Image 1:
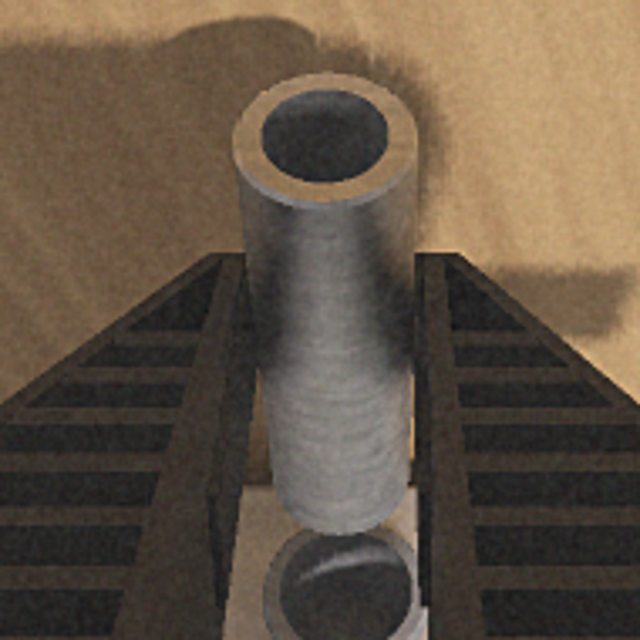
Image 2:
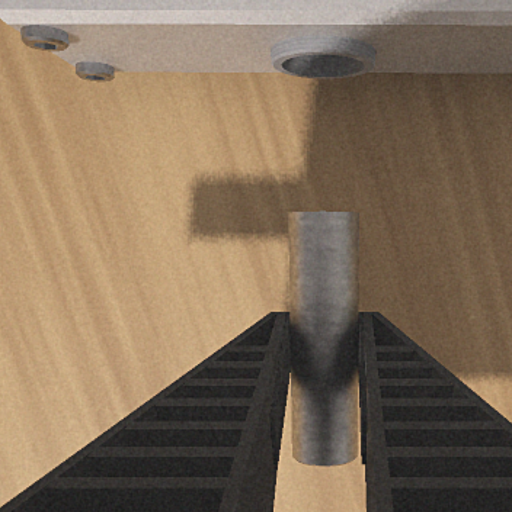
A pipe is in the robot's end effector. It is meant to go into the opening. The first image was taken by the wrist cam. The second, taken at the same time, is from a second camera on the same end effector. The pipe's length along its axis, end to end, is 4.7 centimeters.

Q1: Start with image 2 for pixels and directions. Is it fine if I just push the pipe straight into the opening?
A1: Yes. It's lined up and straight, so push it straight in.
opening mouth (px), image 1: (346, 590)
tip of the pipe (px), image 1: (341, 474)
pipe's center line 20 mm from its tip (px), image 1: (335, 355)
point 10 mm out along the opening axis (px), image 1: (344, 548)
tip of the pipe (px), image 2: (323, 212)
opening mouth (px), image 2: (323, 66)
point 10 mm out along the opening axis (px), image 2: (323, 125)
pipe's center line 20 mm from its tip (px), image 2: (324, 320)
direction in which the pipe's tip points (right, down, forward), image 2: [0.00, -0.99, -0.17]
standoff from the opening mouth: 0.0255 m
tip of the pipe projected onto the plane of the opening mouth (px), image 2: (323, 66)
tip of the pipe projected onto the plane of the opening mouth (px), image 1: (345, 591)
